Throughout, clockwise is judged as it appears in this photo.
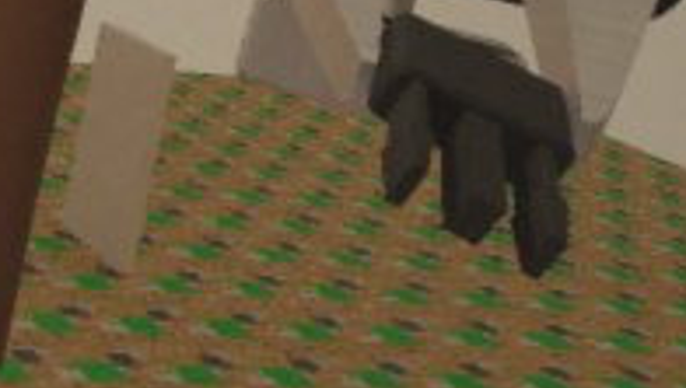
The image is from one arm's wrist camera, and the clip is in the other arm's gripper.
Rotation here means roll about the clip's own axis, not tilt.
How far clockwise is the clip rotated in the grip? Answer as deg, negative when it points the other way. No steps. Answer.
+14
